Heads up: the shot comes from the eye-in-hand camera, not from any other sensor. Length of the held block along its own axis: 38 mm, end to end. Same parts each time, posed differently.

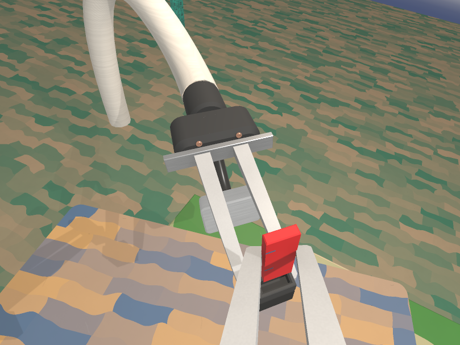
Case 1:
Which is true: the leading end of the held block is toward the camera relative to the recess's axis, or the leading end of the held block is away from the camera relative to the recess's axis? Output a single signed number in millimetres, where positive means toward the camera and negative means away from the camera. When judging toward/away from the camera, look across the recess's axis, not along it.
0.1
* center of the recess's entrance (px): (274, 281)

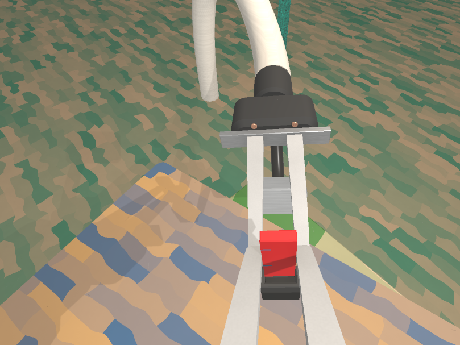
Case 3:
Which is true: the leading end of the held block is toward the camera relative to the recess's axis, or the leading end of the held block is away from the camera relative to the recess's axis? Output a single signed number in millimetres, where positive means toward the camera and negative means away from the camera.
0.0
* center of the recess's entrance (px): (279, 276)

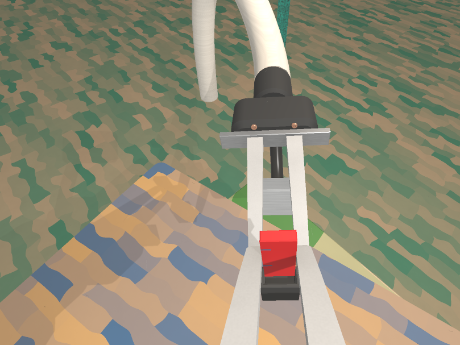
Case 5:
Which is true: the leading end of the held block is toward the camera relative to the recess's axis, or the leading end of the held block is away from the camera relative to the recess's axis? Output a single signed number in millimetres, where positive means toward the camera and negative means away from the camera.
0.0
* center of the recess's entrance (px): (279, 276)

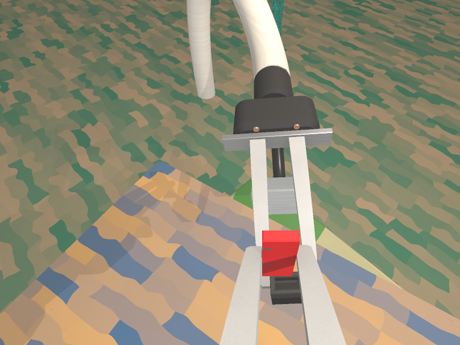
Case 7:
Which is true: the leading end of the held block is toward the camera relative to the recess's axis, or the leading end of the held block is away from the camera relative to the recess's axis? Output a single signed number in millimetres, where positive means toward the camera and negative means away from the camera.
-1.5
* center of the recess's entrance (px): (289, 282)

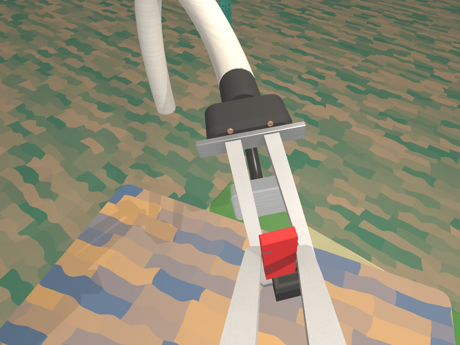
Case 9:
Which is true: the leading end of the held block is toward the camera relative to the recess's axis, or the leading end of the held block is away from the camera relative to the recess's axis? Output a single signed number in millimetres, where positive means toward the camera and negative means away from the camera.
1.4
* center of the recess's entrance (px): (292, 273)

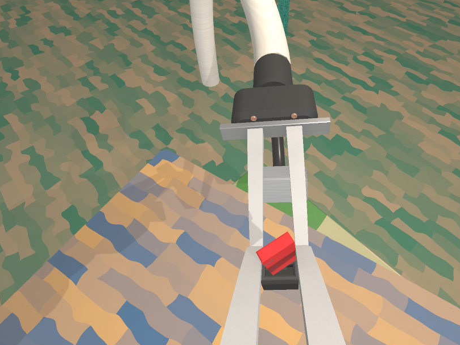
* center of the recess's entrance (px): (279, 269)

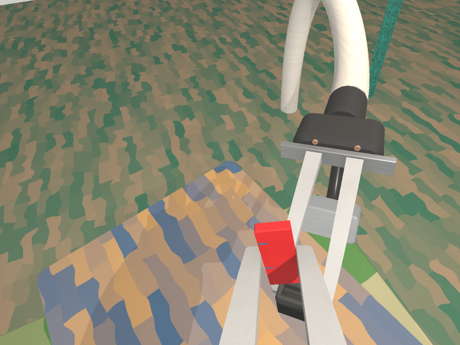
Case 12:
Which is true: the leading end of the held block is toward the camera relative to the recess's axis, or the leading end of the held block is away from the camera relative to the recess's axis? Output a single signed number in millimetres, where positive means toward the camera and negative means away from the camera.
-1.9
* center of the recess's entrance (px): (297, 292)

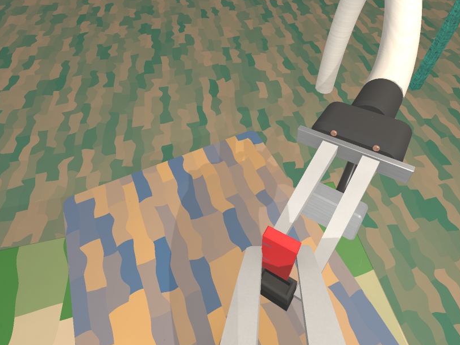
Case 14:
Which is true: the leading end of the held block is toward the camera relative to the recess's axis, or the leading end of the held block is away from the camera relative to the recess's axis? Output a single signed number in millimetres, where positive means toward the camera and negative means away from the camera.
-2.2
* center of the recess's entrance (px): (274, 279)
